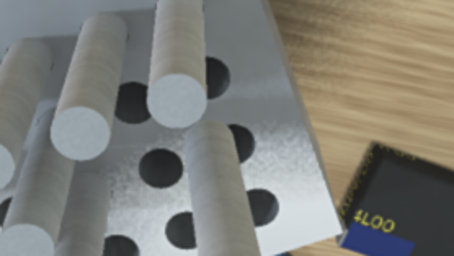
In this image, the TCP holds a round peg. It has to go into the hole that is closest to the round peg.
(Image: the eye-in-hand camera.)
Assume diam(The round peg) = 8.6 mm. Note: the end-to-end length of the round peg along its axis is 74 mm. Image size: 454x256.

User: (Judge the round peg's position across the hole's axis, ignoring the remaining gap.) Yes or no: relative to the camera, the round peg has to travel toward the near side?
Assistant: Yes
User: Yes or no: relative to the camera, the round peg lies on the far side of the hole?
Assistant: Yes
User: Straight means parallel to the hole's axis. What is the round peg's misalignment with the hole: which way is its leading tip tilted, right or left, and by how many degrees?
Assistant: Left, 4 degrees
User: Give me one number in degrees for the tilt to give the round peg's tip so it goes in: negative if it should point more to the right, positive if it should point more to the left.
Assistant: -4°
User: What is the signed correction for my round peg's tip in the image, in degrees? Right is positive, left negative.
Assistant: 4°
